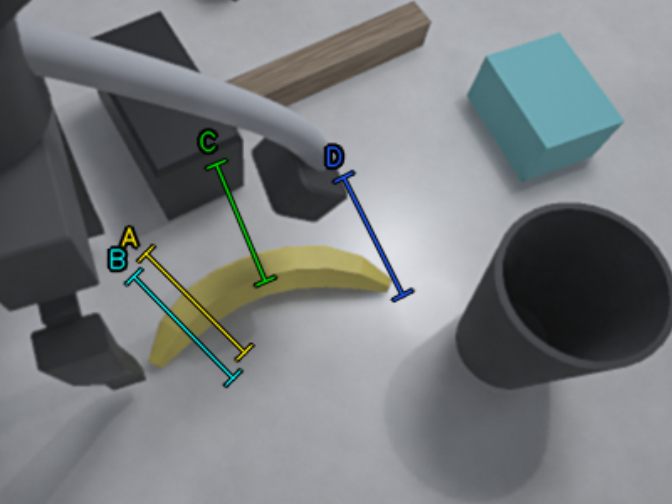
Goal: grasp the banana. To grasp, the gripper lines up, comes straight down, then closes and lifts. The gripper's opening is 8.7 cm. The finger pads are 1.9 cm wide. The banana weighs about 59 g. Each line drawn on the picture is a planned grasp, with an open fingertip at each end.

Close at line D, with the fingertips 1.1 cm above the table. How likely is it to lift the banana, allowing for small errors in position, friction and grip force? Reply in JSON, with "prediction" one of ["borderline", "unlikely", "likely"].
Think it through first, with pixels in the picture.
Open fingertips: (343, 177) and (402, 295)
Way in: clear.
The fingers overlap it by 0.5 cm from their tips.
They meet a corner or a slope.
That's too steep for friction to hold.
Answer: {"prediction": "unlikely"}
